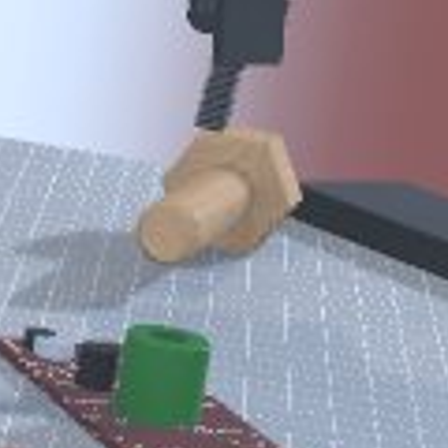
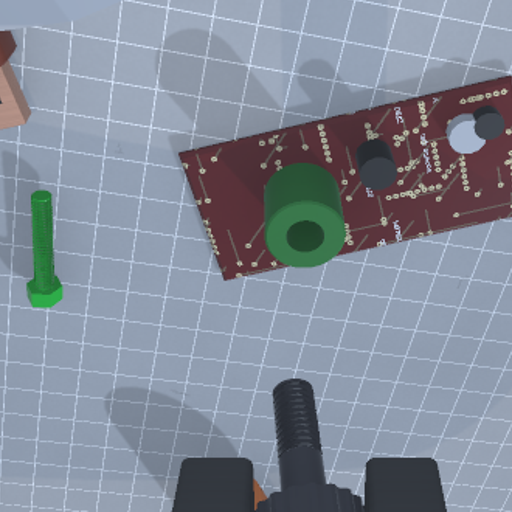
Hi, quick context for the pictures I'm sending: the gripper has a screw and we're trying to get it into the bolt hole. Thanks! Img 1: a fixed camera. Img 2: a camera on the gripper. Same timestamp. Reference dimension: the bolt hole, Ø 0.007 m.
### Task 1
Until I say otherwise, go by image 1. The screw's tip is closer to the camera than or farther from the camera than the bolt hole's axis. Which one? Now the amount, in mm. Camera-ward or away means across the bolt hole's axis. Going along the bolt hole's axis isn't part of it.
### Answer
Closer, 3.6 mm
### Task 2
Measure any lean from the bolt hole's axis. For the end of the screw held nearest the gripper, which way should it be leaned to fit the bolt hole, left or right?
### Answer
left
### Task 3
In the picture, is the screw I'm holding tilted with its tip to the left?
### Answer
Yes
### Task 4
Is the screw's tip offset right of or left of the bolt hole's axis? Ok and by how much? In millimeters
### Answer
Right, 1.0 mm
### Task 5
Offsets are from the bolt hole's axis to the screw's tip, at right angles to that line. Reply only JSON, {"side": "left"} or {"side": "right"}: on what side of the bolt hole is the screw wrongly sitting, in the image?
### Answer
{"side": "right"}
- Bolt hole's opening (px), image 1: [169, 336]
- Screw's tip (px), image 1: [209, 128]
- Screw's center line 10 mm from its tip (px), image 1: [226, 70]
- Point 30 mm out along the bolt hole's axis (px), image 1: [197, 166]
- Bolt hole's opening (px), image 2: [305, 236]
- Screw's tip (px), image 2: [292, 390]
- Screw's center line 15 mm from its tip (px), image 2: [303, 489]
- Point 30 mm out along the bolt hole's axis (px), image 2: [315, 352]
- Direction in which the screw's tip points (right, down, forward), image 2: [-0.11, -0.58, 0.80]
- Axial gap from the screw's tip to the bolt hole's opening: 37.3 mm
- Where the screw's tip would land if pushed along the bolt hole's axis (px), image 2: [285, 238]
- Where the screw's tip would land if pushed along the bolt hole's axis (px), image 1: [174, 342]
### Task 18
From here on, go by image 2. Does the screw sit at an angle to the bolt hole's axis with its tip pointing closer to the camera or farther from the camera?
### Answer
Closer
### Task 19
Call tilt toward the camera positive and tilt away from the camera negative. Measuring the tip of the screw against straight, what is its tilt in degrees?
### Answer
+7°
